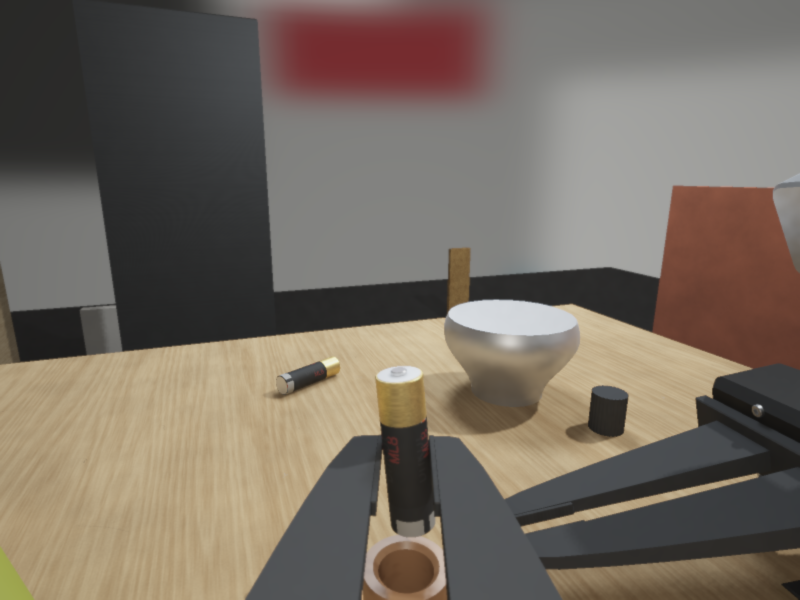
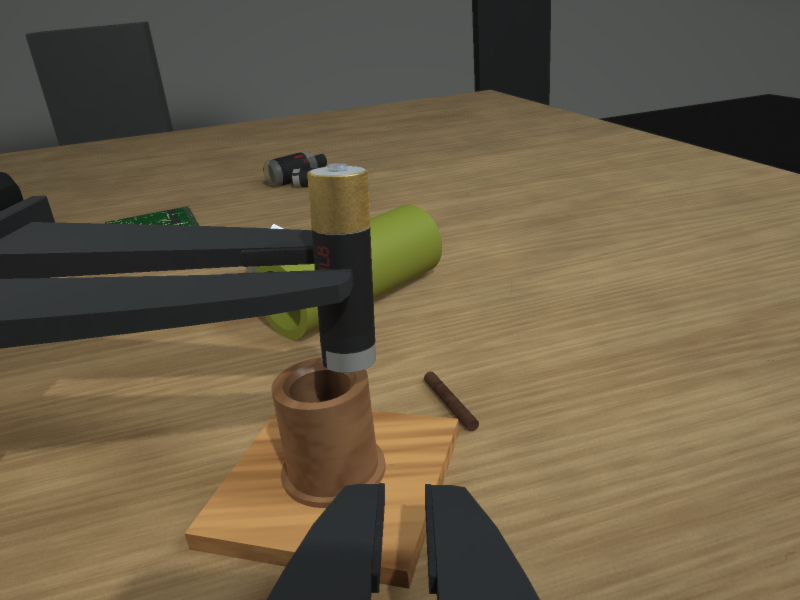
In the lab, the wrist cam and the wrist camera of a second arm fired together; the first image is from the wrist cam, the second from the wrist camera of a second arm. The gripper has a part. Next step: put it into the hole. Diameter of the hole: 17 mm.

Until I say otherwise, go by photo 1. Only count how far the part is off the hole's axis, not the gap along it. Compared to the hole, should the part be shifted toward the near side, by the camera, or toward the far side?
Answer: Toward the near side, 9 mm.

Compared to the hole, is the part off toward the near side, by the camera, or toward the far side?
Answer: Toward the far side, 9 mm.

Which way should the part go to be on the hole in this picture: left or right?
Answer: left

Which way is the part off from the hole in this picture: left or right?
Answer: right

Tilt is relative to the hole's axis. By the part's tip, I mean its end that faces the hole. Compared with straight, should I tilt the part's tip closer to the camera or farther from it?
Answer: Farther from the camera.

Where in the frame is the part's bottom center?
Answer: x=413, y=523

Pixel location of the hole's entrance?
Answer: x=406, y=565

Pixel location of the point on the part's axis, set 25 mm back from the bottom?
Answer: x=406, y=450

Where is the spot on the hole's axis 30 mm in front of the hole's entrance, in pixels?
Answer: x=407, y=478

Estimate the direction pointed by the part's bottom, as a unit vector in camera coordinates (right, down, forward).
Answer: [0.09, 0.98, 0.20]

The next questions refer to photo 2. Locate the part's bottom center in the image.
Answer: x=349, y=361

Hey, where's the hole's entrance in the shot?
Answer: x=319, y=381

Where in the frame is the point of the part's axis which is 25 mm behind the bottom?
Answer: x=343, y=271

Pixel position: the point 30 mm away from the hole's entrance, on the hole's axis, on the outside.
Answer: x=303, y=281

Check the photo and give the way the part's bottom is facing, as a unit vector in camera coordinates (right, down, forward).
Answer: [0.03, 0.94, 0.35]

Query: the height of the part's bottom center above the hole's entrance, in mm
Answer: 7

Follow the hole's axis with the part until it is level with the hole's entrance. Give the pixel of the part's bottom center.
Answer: x=352, y=385

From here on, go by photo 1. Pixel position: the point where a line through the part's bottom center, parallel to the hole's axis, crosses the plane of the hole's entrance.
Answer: x=412, y=542

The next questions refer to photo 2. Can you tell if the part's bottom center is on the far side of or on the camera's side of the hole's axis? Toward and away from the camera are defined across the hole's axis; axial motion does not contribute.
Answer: camera's side

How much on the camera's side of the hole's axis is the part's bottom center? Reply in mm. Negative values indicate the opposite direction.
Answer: 4

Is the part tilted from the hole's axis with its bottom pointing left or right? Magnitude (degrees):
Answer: 4° left

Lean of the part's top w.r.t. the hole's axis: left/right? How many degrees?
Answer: 4° right
